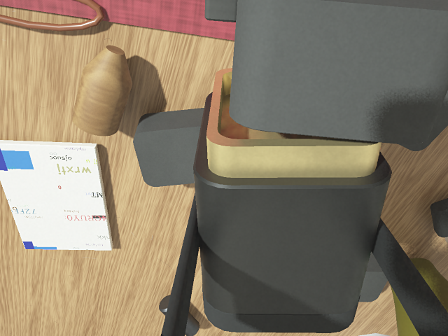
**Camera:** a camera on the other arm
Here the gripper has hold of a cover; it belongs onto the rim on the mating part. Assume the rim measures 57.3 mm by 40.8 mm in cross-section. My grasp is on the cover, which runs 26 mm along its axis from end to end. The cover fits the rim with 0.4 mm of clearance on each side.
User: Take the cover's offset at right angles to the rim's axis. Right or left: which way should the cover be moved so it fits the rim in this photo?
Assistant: left

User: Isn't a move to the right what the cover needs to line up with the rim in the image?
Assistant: No

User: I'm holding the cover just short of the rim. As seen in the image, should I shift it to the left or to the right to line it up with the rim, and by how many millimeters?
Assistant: To the left, 8.5 mm

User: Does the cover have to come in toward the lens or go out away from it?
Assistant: in

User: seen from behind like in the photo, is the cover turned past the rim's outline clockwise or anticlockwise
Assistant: clockwise

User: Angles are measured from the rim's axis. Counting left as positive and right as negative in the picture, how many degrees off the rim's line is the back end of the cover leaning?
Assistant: -5°
